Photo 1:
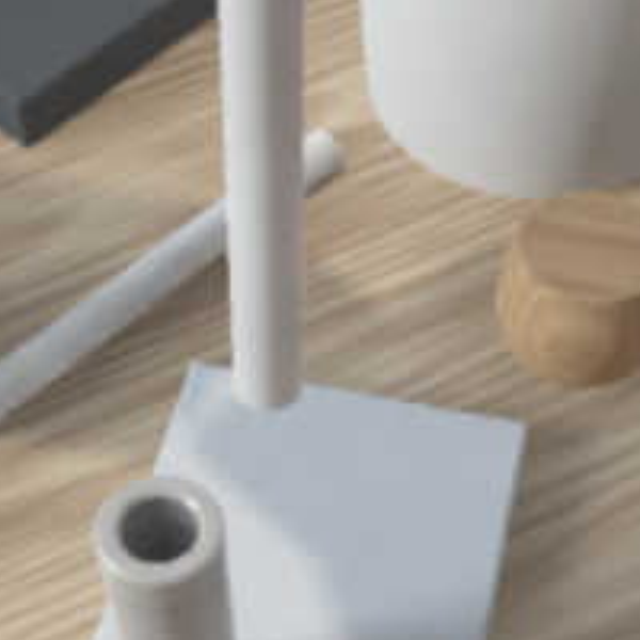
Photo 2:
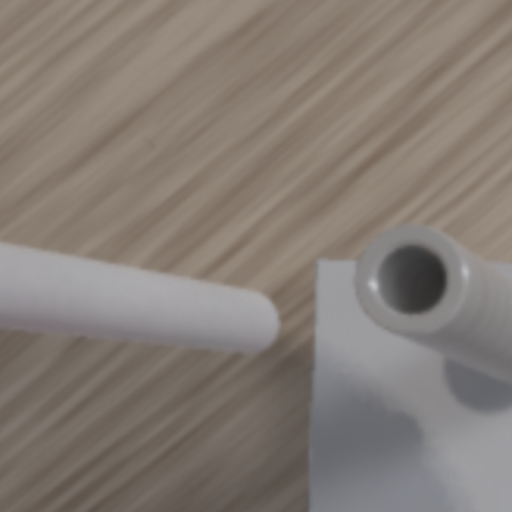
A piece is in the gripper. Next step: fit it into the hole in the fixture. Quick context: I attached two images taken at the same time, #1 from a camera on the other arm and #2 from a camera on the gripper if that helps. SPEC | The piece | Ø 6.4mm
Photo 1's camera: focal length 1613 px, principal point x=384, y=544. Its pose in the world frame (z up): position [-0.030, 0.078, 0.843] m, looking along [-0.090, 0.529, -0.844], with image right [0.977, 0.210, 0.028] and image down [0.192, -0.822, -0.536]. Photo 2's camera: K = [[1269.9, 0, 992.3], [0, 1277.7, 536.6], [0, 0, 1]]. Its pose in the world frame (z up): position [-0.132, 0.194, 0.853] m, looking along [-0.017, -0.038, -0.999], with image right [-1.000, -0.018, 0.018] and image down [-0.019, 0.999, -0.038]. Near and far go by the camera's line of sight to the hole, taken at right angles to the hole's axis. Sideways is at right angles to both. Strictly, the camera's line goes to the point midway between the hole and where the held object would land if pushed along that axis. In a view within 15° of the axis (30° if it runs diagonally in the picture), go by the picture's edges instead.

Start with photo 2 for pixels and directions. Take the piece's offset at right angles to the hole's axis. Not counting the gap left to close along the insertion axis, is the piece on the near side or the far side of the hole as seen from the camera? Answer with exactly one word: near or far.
far
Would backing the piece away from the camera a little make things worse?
Yes
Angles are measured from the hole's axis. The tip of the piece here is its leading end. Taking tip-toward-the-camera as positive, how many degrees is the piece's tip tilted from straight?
-3 degrees
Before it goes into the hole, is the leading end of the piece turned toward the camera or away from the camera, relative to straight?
away
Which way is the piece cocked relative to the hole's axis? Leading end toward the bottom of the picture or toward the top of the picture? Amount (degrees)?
6° up
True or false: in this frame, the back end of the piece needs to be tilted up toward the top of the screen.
True
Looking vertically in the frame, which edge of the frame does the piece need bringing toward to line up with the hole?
The top edge
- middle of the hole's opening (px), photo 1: x=159, y=526
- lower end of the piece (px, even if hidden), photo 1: x=268, y=393
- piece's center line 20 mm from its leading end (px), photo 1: x=265, y=227
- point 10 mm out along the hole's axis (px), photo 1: x=149, y=469
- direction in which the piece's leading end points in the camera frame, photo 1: [-0.04, 0.64, 0.77]
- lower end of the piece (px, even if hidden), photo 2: x=252, y=322
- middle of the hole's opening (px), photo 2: x=409, y=279
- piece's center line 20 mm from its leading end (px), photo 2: x=126, y=304
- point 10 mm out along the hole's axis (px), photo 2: x=369, y=256
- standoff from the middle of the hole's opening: 14.4 mm
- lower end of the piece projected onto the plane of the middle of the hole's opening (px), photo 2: x=322, y=348
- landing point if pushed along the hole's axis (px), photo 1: x=273, y=479
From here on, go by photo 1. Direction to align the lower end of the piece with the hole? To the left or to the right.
left
